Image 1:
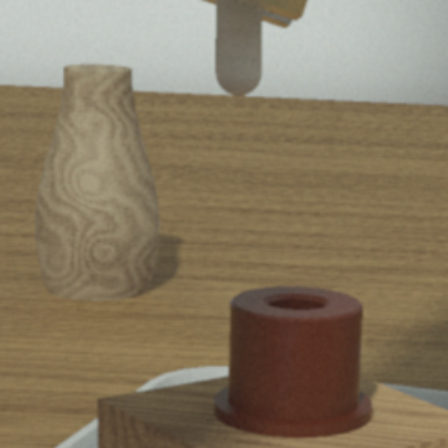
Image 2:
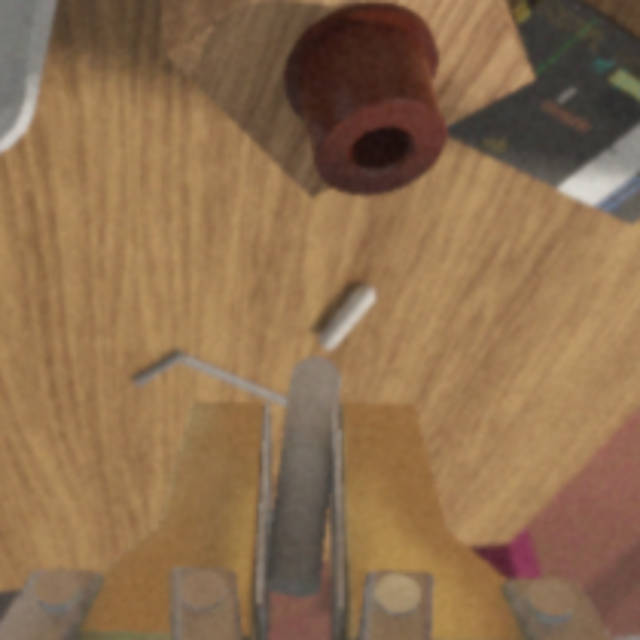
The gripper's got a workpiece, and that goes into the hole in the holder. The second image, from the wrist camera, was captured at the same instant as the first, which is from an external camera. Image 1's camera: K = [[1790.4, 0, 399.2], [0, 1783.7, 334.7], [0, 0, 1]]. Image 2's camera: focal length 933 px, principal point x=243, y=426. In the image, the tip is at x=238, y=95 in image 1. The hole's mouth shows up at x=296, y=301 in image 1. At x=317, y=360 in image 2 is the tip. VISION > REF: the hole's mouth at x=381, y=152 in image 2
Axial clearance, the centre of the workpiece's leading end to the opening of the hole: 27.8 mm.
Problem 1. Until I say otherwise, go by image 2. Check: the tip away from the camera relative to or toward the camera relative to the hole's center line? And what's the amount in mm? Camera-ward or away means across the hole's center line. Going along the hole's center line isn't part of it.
Away, 5.7 mm
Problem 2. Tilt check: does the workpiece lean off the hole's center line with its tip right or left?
Right
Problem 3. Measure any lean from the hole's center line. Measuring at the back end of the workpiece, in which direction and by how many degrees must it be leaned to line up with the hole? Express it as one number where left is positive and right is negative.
-14.6°
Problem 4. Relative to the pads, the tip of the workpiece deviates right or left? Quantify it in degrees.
Right, 5.5 degrees
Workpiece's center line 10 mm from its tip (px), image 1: x=238, y=27
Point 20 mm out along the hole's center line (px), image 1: x=301, y=165
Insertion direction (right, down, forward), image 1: [-0.05, 0.96, 0.26]
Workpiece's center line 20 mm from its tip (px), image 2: x=302, y=494
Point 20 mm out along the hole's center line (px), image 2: x=409, y=264
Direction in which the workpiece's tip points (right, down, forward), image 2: [0.13, -0.89, 0.44]
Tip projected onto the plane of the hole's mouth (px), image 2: x=288, y=202
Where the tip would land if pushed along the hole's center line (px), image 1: x=233, y=278
